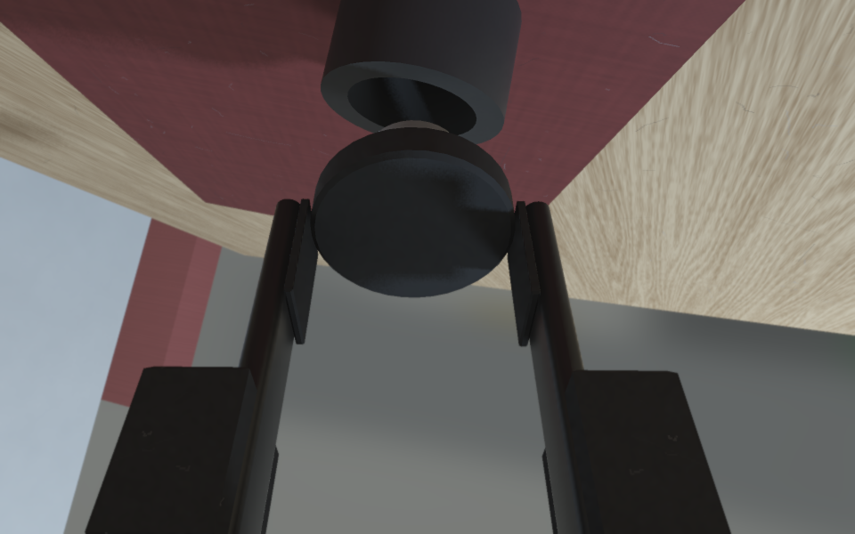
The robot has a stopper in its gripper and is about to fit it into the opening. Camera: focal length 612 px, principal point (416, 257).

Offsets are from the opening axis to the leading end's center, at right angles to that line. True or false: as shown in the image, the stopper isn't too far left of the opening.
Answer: True
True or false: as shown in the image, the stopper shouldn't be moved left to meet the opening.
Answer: False
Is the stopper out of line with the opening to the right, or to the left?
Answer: right
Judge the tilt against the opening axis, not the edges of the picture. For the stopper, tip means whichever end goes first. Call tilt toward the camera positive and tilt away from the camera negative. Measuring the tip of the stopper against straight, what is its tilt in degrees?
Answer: -33°
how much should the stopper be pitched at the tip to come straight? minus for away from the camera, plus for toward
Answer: +33°
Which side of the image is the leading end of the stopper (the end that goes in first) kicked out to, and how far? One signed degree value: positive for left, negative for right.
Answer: 6°
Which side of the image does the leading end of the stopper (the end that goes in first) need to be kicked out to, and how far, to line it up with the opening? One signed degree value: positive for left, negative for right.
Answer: -6°
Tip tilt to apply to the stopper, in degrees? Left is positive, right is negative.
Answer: -6°
